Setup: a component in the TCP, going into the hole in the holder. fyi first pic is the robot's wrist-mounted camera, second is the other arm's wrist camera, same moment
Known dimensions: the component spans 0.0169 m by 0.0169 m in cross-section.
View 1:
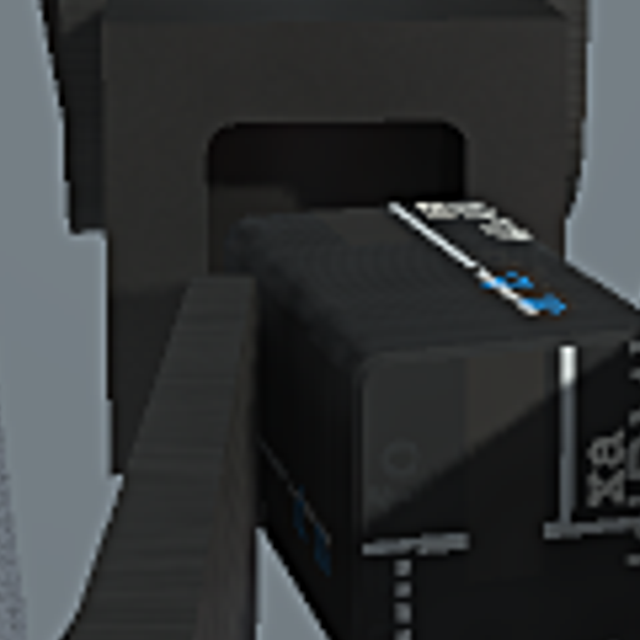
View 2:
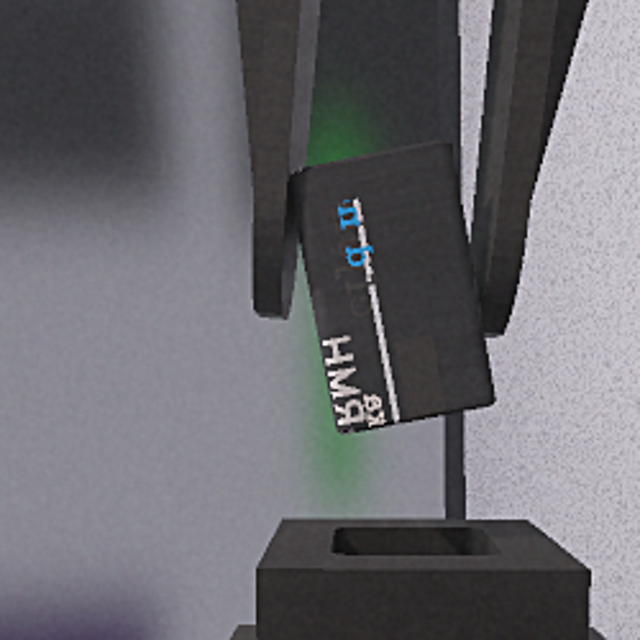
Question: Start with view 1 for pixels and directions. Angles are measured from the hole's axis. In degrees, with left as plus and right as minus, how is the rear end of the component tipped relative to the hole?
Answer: -10.9°
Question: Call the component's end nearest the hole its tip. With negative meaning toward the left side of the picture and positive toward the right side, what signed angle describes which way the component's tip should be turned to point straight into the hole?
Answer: +10.9°
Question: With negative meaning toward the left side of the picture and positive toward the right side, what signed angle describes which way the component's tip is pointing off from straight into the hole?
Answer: -10.9°
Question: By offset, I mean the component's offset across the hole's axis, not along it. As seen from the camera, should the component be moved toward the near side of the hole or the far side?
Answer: near
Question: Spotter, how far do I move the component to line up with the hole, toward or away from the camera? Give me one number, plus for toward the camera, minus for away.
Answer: +2 mm
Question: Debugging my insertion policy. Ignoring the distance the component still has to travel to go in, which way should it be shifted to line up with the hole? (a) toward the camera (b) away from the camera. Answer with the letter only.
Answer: a
